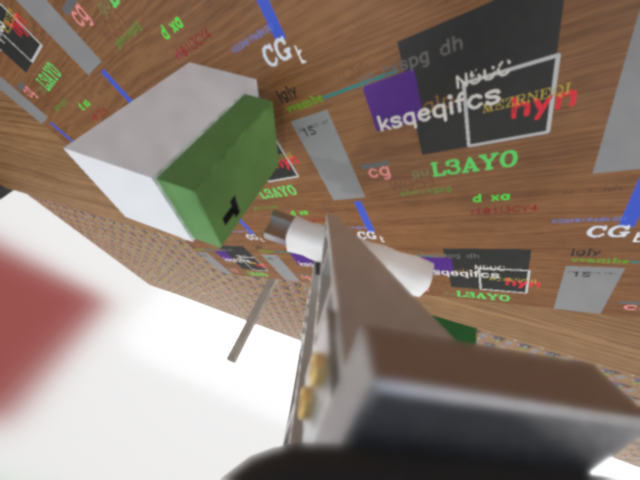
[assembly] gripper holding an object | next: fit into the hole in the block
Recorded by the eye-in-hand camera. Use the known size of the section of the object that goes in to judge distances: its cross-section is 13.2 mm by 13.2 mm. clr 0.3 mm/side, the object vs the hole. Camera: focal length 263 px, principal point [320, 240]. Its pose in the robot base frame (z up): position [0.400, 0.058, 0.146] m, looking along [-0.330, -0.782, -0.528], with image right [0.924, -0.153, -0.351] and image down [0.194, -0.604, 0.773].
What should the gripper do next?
It's lined up and straight, so guide it straight in.
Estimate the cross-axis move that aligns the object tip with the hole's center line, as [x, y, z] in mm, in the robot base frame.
[0.0, -0.1, -0.1]
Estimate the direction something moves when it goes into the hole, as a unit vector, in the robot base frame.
[-0.98, 0.22, 0.00]
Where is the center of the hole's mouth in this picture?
[231, 212]
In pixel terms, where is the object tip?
[269, 225]
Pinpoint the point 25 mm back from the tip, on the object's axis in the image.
[312, 240]
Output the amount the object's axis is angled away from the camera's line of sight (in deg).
70
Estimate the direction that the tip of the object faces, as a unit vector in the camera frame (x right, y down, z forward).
[-0.93, -0.32, 0.15]
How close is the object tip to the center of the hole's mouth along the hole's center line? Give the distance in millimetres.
23.6 mm
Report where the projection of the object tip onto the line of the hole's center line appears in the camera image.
[269, 225]
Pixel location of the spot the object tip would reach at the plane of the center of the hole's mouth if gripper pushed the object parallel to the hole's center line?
[231, 212]
